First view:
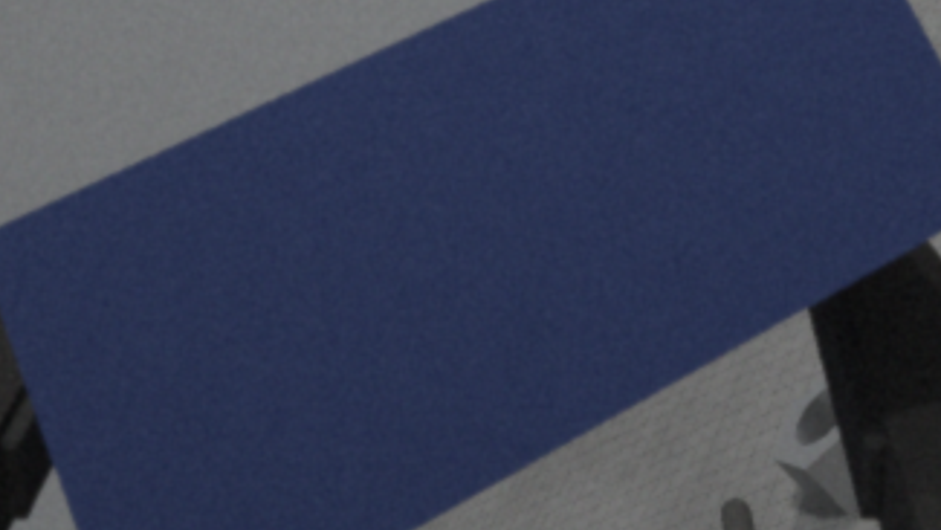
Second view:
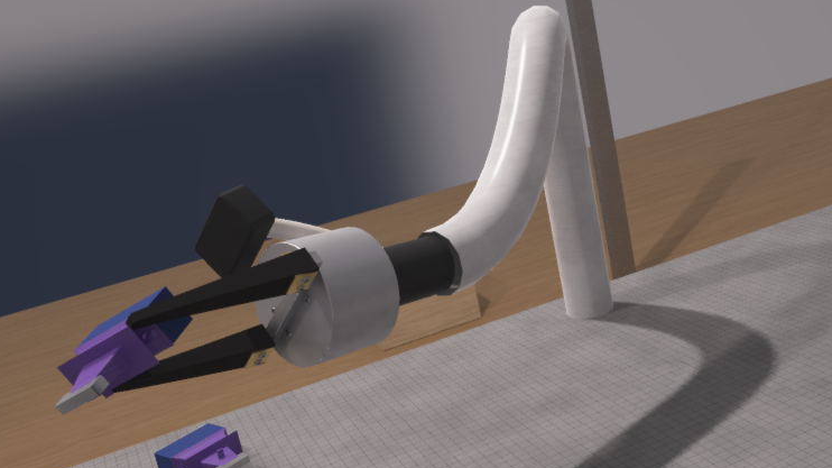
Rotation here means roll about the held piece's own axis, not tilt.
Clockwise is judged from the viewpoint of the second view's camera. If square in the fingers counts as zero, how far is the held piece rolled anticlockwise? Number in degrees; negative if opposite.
-26
